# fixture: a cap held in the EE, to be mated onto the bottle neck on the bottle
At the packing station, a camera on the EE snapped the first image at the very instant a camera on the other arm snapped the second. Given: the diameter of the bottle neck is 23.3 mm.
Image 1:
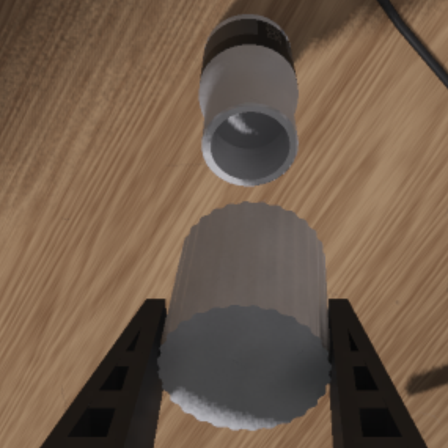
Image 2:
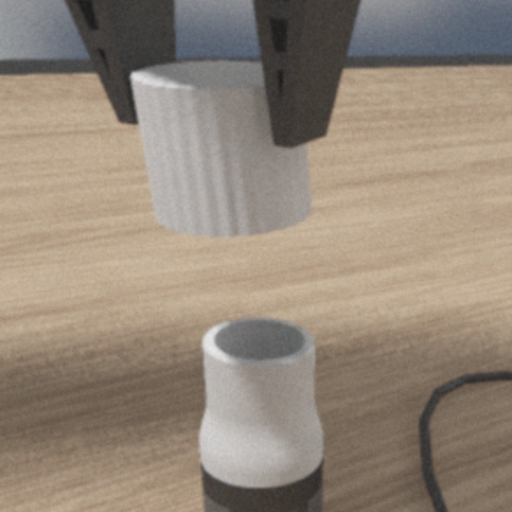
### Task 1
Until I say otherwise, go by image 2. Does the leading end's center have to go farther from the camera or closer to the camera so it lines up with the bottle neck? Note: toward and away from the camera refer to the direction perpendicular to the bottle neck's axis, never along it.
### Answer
farther
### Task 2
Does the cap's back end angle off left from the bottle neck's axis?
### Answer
yes
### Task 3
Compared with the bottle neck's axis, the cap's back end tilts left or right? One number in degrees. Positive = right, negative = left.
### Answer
-4.5
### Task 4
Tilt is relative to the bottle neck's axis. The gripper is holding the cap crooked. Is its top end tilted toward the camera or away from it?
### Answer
away
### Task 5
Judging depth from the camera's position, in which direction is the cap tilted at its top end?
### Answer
Away from the camera's position
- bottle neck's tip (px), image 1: (250,146)
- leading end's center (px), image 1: (253,259)
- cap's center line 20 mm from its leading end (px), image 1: (246,346)
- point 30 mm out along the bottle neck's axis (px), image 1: (252,231)
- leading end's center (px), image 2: (235,212)
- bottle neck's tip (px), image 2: (259,339)
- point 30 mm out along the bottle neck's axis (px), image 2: (256,202)
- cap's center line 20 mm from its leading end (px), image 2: (221,101)
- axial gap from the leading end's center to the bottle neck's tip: 30 mm
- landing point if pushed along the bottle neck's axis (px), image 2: (240,352)
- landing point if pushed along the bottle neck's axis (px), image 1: (250,171)
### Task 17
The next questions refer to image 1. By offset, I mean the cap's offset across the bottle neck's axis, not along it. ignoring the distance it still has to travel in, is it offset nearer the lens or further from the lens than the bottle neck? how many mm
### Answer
further from the lens, 7 mm
